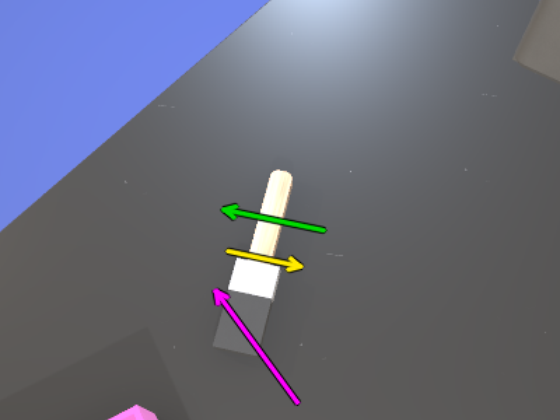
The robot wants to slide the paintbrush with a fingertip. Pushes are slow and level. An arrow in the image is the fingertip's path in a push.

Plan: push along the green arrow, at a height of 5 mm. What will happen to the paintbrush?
It slides, and turns counterclockwise by about 35° (seen from above).
